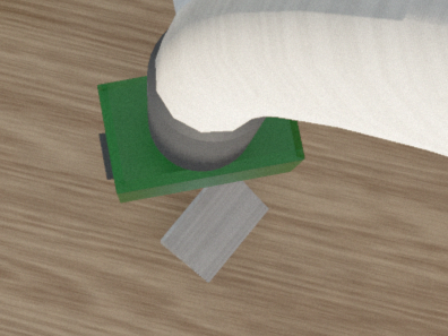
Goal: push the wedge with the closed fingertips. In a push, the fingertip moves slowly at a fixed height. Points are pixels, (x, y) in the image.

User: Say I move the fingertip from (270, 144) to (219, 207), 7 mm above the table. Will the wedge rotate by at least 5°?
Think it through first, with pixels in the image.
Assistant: In the image, it goes mostly down.
The center of mass is at (209, 219).
The push's line passes through the center of mass.
Pushing down, through the center of mass, slides it with almost no turn.
Answer: No
